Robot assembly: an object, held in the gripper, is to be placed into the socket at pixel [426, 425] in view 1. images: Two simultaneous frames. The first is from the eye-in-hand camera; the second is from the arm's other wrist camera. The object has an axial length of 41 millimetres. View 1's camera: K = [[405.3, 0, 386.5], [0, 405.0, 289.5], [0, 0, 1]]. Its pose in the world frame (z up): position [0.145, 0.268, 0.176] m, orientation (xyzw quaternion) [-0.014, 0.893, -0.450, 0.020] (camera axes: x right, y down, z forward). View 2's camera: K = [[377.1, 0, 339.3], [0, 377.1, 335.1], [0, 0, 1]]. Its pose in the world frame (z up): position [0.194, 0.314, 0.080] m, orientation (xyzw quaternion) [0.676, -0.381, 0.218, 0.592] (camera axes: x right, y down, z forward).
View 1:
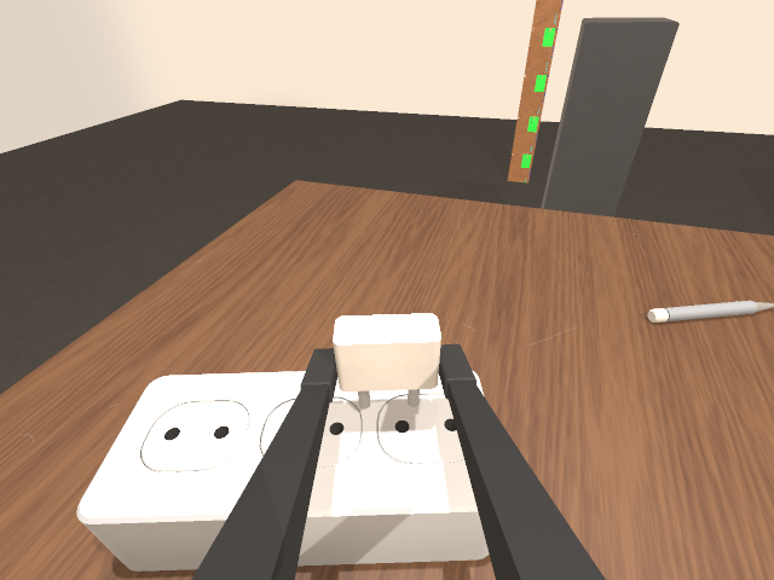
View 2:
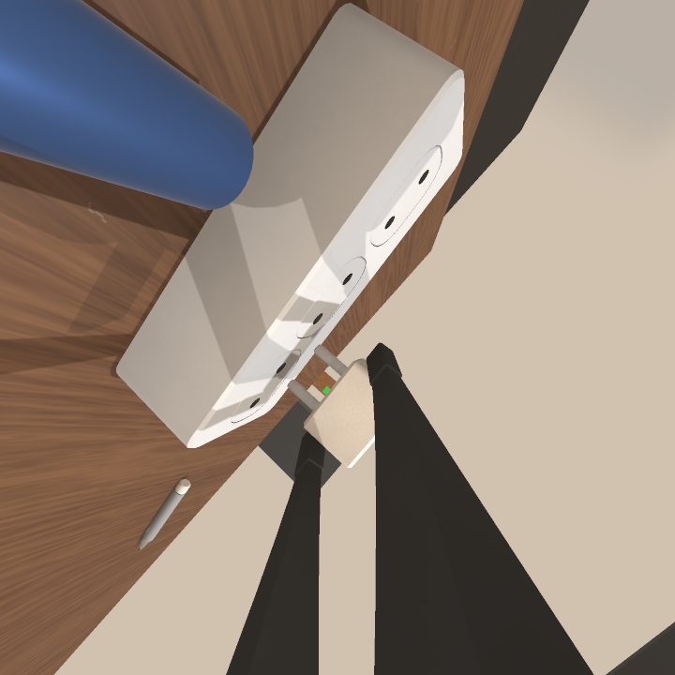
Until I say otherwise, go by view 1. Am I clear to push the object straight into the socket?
Not yet. Shift the object 14.7 mm right and 5.6 mm toward the camera. Then slide it straight in.
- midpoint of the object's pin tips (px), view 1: [389, 404]
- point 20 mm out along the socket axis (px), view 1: [428, 391]
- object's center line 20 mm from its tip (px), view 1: [388, 369]
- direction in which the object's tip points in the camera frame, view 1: [0.02, 0.80, 0.59]
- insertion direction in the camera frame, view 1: [0.02, 0.80, 0.59]
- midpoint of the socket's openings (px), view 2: [267, 385]
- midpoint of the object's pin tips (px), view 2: [303, 365]
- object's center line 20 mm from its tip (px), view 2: [339, 397]
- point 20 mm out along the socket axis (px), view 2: [303, 419]
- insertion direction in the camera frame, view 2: [-0.75, -0.63, 0.20]
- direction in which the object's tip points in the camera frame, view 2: [-0.75, -0.63, 0.20]
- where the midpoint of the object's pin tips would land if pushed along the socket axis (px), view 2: [294, 357]
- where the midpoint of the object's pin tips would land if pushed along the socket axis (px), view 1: [389, 412]
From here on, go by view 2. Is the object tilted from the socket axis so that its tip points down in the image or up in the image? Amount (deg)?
0 deg
